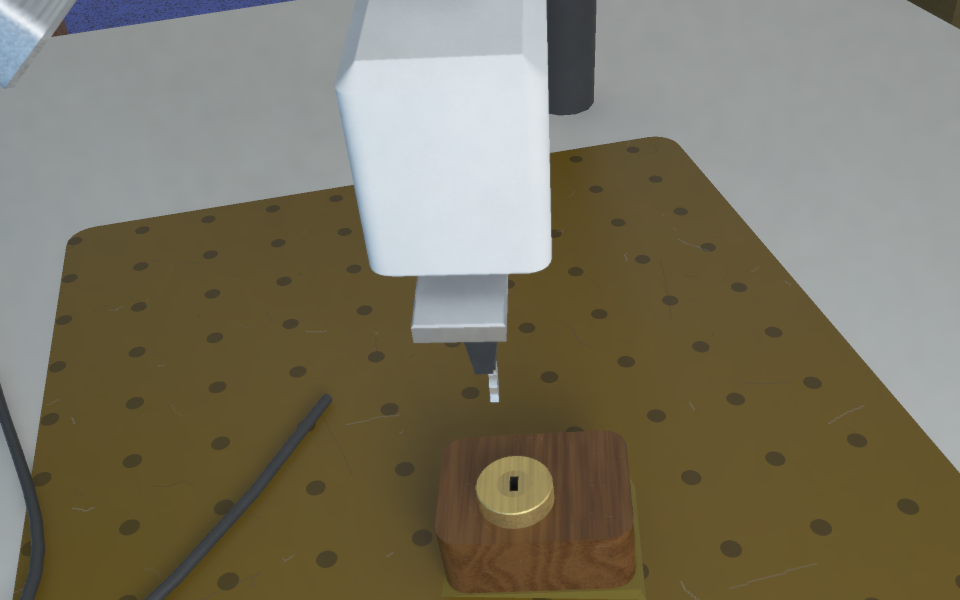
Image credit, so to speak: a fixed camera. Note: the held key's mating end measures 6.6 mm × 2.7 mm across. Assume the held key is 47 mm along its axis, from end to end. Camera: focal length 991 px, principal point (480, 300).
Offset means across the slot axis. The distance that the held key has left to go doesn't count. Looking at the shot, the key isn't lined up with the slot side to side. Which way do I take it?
Right

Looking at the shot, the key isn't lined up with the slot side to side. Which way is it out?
Left

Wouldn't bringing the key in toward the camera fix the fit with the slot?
Yes

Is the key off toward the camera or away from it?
away

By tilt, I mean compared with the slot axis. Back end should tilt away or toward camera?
away

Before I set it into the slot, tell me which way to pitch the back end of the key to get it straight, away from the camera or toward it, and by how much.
Away from the camera by 7°

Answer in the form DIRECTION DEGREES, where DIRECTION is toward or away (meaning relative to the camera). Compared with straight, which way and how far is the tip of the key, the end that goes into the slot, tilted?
away 7
